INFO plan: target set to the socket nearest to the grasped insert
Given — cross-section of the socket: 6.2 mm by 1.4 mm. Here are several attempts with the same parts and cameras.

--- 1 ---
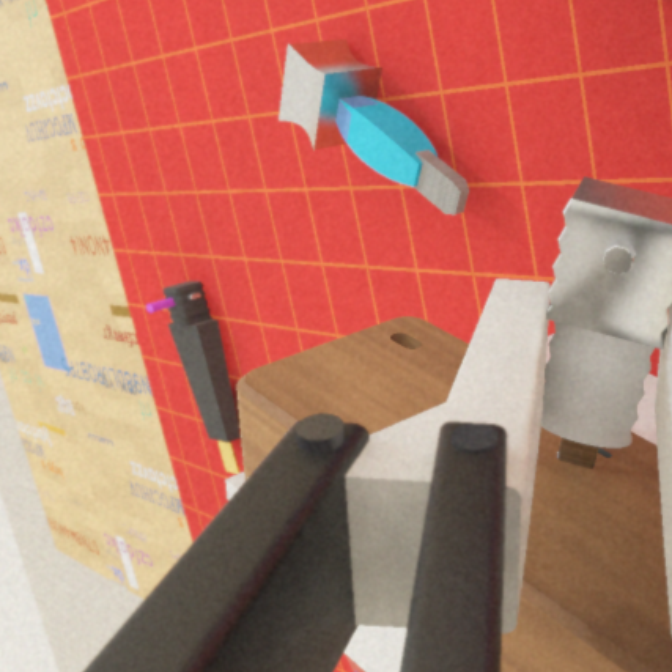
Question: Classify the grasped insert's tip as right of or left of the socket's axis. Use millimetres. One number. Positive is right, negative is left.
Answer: -3
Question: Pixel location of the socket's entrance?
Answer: [595, 448]

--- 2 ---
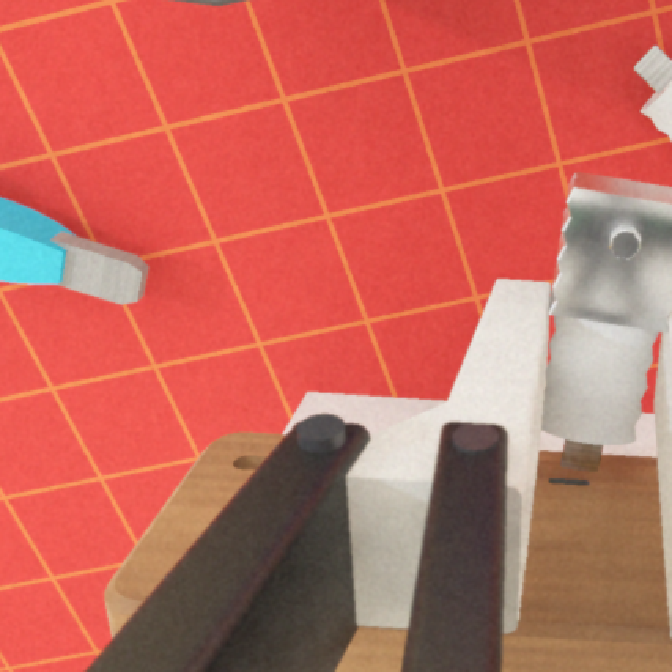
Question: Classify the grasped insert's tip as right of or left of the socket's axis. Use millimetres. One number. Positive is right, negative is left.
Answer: 1
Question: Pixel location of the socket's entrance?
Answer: [569, 481]

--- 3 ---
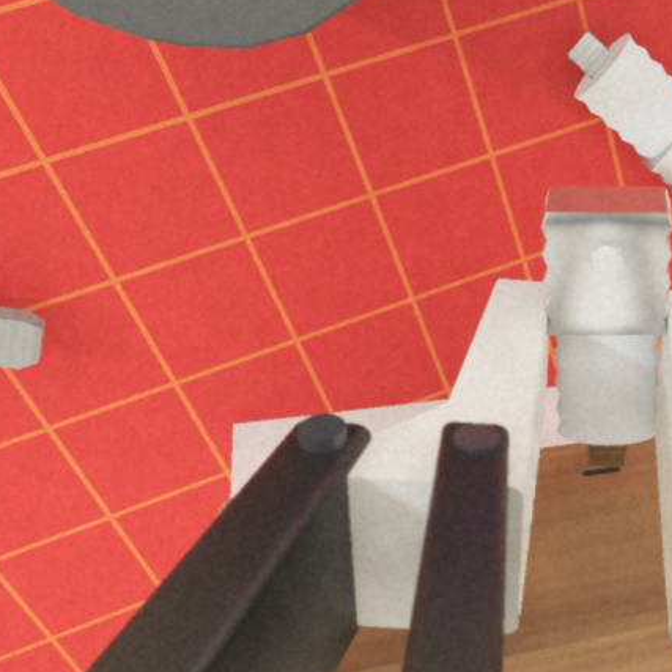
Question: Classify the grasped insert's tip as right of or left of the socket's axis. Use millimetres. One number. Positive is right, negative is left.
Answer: 1
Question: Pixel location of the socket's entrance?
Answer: [601, 471]

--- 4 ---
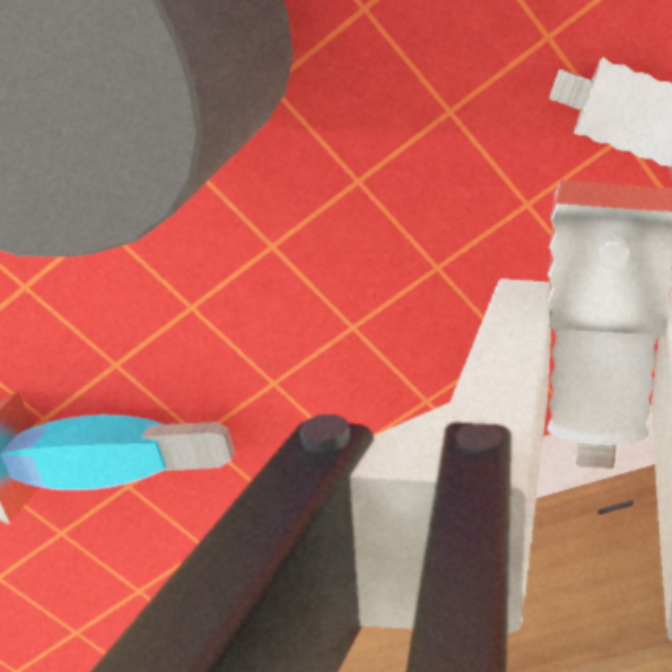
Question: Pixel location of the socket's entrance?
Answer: [615, 507]

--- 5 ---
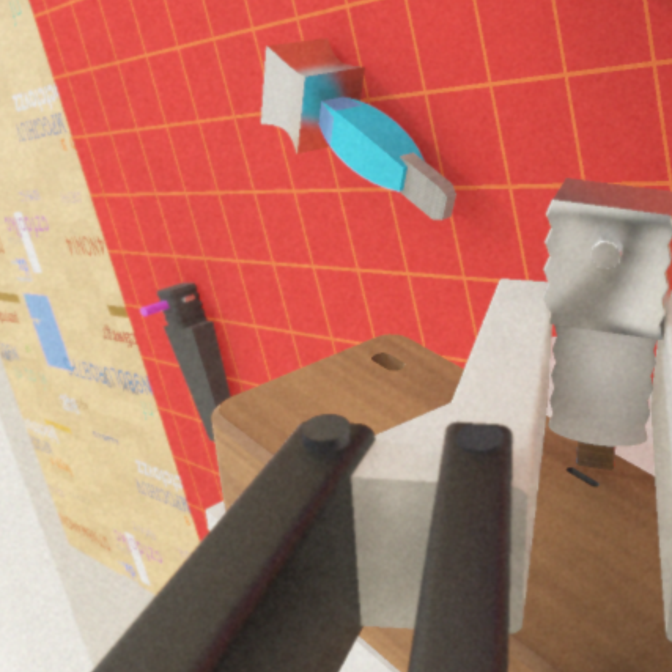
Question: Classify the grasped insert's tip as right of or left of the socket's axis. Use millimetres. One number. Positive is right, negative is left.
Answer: 2
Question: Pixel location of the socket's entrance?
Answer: [582, 477]

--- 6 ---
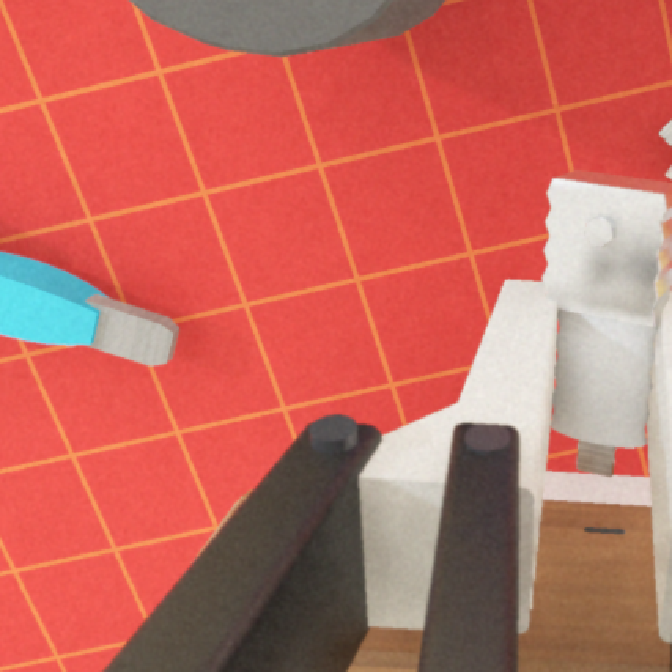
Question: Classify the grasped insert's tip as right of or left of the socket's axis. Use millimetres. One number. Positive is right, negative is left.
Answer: -2
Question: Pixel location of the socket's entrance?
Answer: [604, 530]

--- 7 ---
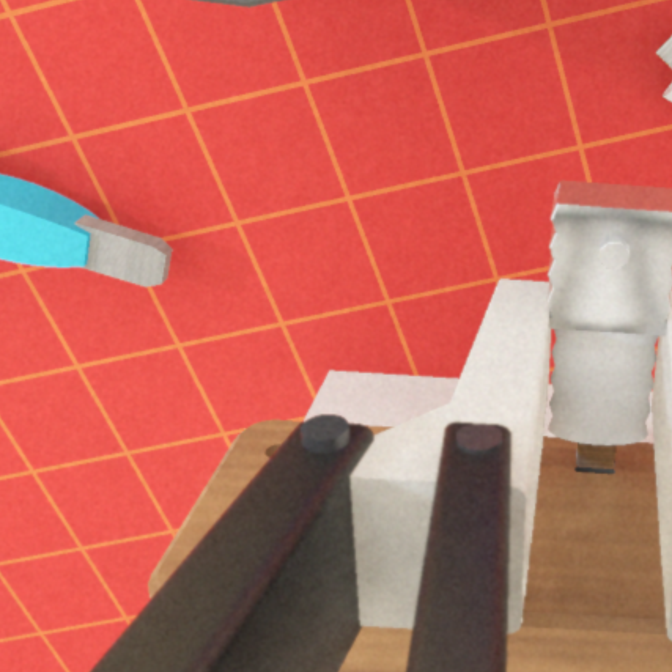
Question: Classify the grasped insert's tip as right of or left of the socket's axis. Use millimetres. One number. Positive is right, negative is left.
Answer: 0
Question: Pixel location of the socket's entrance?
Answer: [594, 470]

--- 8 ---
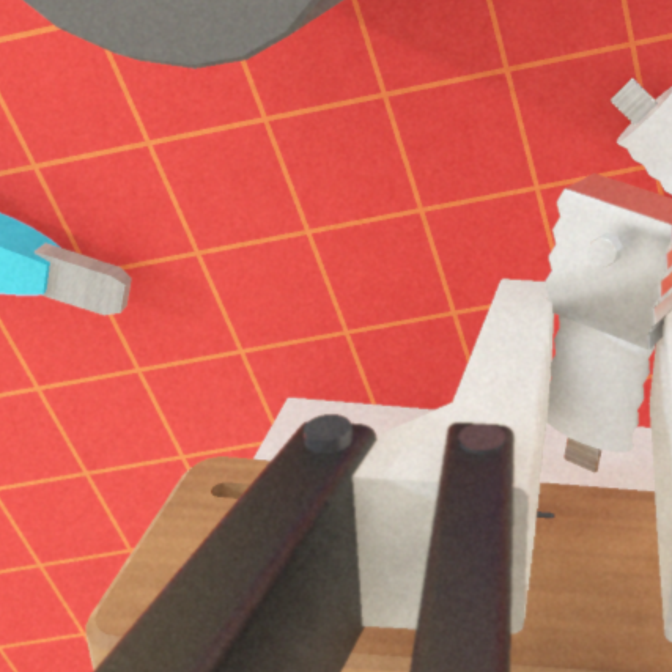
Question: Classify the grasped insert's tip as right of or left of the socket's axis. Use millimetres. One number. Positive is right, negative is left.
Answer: 6
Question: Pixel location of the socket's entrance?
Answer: [534, 514]
